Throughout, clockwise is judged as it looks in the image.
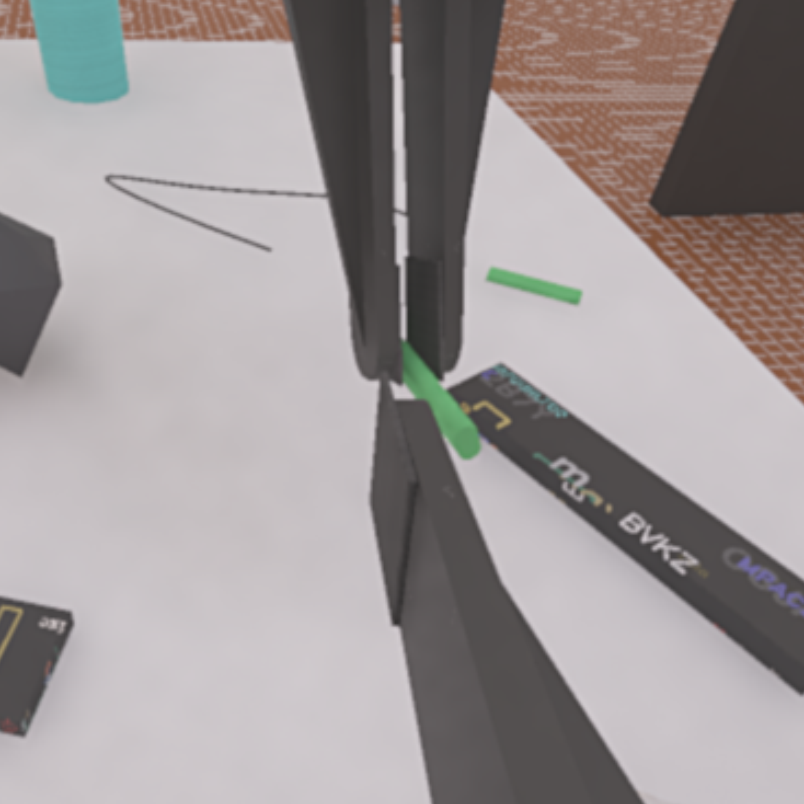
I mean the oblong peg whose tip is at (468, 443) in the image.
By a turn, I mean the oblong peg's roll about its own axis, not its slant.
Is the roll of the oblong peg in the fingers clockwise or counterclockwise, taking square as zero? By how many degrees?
23° counterclockwise
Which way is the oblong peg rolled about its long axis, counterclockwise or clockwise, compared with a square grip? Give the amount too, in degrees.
23° counterclockwise
